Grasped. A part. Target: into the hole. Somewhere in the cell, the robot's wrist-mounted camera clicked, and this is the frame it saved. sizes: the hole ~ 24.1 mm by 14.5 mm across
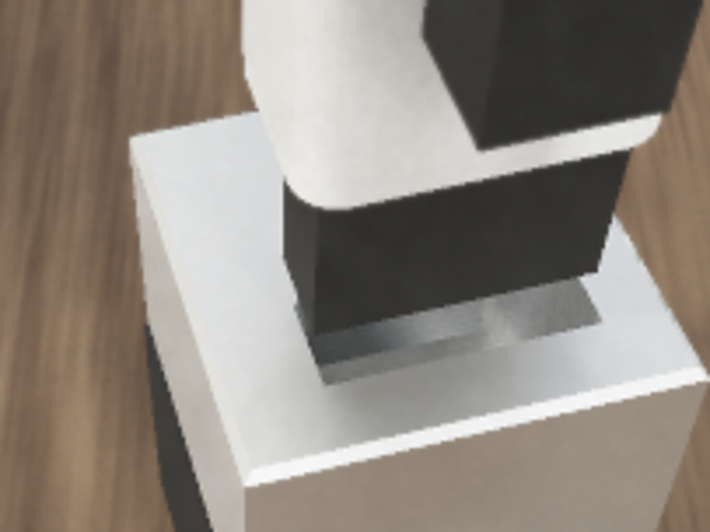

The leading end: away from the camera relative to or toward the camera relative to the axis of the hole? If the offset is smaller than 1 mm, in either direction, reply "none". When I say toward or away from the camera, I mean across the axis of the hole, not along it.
none

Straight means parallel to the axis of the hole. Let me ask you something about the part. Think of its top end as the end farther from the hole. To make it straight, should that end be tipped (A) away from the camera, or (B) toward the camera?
A

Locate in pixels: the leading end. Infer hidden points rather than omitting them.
(426,240)

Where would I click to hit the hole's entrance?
(436,290)

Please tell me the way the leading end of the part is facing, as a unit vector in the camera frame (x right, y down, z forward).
[0.03, 0.55, 0.83]

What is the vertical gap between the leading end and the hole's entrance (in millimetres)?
5.4

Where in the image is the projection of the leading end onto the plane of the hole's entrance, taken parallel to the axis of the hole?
(421,284)
